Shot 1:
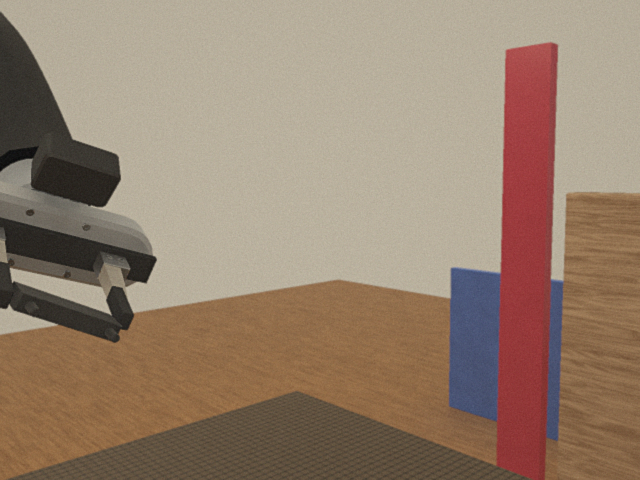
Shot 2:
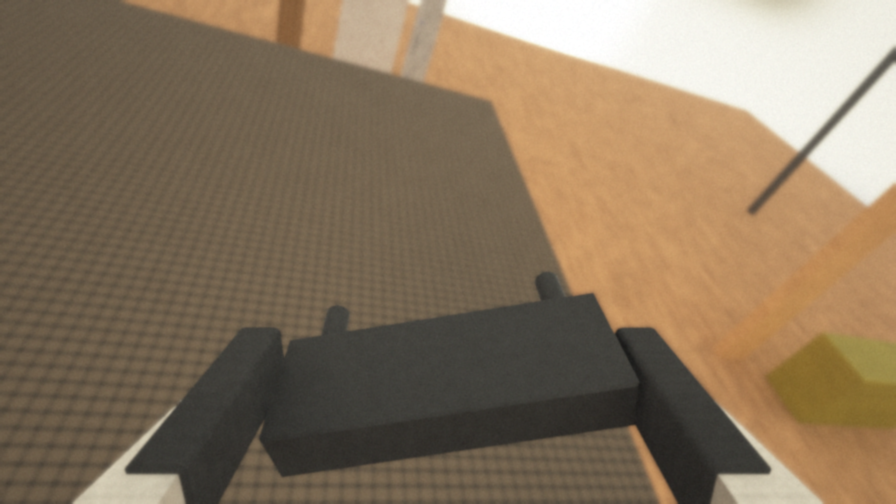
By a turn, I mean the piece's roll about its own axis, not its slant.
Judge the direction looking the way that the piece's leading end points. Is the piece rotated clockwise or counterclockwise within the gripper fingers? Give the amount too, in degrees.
counterclockwise, 9 degrees
